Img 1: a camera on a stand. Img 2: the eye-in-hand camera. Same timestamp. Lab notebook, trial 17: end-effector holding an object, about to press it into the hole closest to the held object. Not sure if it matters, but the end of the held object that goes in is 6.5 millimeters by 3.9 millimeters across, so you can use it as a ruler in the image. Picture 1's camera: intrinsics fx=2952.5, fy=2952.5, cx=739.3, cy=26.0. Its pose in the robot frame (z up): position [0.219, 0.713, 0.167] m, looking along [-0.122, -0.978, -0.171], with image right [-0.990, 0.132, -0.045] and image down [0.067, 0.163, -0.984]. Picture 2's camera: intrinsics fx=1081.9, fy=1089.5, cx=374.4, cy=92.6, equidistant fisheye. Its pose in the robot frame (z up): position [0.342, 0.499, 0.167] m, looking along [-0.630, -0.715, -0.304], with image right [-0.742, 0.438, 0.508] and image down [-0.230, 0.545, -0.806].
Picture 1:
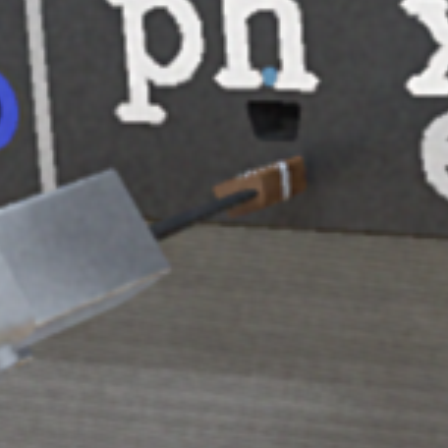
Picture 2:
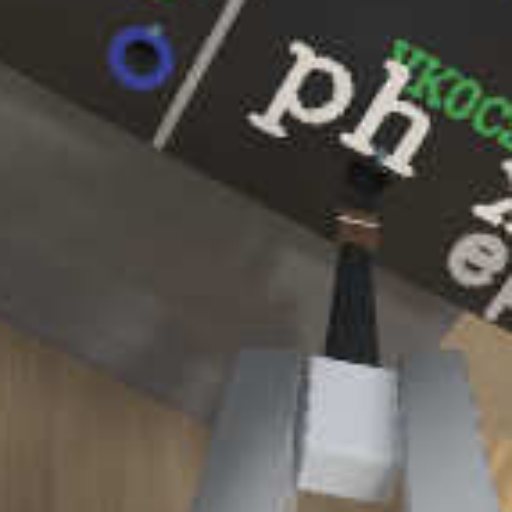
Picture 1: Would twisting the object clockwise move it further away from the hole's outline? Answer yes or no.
No
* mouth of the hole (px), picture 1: (274, 121)
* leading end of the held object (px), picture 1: (285, 178)
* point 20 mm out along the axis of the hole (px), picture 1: (174, 159)
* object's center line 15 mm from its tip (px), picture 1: (211, 209)
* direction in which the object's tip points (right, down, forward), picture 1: [0.39, -0.17, 0.90]
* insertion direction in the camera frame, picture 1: [0.39, -0.17, 0.90]
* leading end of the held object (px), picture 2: (356, 220)
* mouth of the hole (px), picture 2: (365, 179)
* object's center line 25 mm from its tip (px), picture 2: (353, 302)
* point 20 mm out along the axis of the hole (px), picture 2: (363, 239)
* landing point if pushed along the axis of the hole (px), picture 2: (356, 215)
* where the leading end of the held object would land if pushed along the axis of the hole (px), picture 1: (293, 175)
